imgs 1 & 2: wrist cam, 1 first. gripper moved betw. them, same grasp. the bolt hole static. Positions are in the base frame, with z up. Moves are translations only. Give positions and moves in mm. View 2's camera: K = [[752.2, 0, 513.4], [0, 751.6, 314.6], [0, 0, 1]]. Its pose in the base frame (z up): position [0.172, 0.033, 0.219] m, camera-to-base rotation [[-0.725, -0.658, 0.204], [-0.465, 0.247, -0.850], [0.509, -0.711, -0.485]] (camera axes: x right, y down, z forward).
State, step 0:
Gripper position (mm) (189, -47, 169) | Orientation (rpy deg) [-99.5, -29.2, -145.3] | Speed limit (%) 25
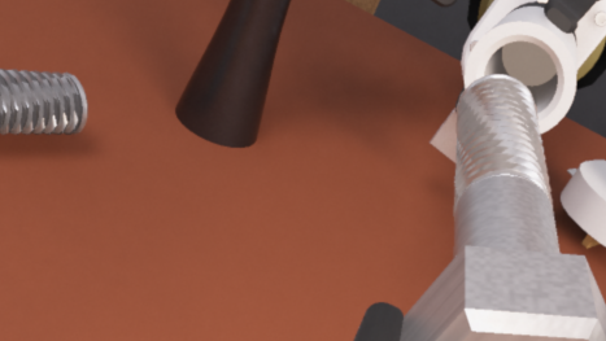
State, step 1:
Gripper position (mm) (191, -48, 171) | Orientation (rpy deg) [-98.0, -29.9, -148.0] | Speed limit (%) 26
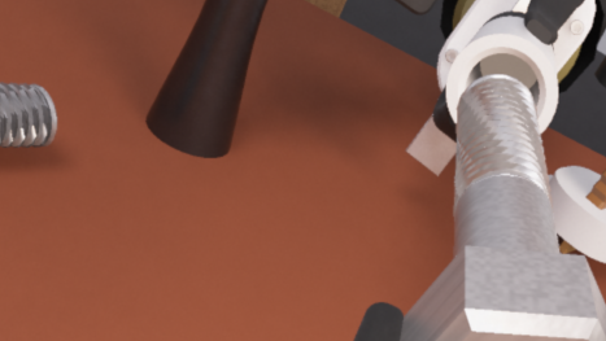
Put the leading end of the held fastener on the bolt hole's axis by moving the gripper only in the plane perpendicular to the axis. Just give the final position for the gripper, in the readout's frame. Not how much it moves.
(191, -48, 171)
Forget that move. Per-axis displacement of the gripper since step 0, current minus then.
(2, -1, 2)
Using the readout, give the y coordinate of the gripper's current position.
-48 mm
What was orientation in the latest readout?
[-98.0, -29.9, -148.0]
